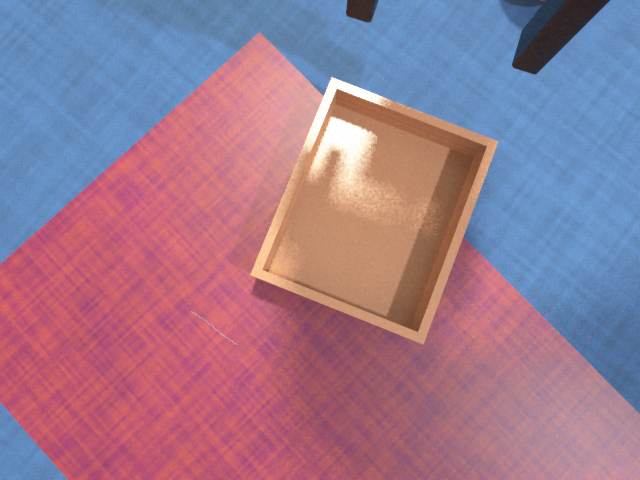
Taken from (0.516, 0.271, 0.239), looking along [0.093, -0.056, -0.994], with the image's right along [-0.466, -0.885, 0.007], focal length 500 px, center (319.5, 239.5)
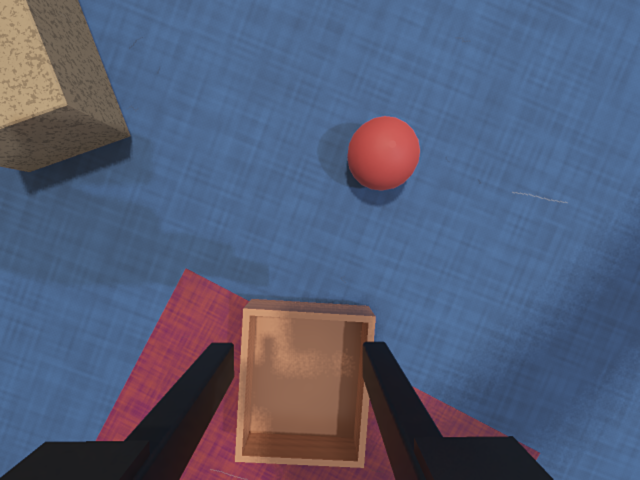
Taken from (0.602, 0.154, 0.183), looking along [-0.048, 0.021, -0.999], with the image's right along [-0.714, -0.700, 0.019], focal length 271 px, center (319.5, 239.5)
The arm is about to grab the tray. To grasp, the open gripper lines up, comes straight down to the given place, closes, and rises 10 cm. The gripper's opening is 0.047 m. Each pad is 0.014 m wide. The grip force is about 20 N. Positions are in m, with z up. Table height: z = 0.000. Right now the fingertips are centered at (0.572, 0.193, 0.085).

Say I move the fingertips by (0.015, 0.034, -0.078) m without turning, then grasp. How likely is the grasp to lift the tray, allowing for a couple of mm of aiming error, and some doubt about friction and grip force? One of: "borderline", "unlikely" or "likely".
borderline
